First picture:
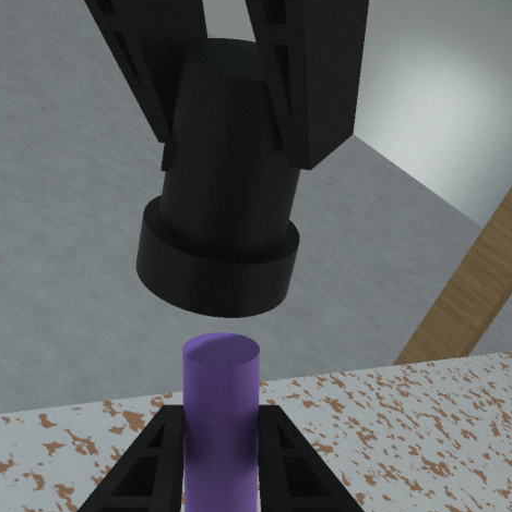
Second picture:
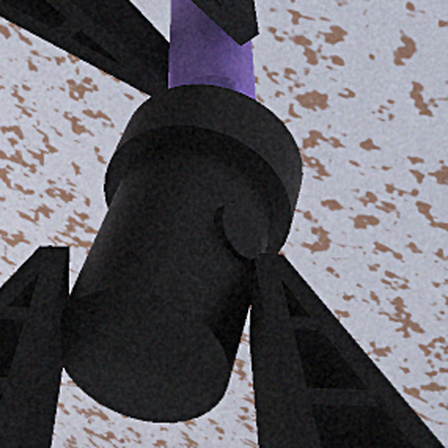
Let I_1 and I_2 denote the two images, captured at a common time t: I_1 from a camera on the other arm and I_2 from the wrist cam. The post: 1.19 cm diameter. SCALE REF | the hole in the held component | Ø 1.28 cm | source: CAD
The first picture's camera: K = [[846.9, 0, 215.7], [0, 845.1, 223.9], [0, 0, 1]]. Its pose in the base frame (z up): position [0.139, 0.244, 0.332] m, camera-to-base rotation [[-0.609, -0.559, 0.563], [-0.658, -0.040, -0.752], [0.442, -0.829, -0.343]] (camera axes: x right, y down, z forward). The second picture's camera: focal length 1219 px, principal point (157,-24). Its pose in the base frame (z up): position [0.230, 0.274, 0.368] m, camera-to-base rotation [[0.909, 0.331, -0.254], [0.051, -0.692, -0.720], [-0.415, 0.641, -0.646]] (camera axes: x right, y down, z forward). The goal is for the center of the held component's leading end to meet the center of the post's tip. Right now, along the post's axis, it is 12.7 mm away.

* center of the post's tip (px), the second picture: (212,111)
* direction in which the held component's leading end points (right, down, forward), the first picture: [-0.17, 0.88, 0.44]
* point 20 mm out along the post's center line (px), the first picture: (221,224)
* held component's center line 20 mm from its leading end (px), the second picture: (172,270)
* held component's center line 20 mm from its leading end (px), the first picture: (236,150)
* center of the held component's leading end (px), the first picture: (212,275)
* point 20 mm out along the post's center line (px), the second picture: (214,213)
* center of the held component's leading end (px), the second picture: (212,159)
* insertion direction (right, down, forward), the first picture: [0.00, 0.95, 0.30]
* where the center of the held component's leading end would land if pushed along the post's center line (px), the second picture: (211,97)
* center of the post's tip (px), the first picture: (221,348)
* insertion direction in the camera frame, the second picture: [0.03, -0.51, 0.86]
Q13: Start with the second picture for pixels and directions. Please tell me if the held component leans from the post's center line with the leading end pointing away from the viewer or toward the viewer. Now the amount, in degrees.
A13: 1.4° away
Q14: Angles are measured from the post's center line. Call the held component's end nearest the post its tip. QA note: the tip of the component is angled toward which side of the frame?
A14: Right
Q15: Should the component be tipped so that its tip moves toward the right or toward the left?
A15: Its tip should move toward the left.
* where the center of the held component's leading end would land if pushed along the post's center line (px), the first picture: (212,354)
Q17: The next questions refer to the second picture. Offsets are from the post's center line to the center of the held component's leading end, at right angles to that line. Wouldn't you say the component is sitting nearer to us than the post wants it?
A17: Yes
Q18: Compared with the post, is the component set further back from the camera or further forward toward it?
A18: Further forward
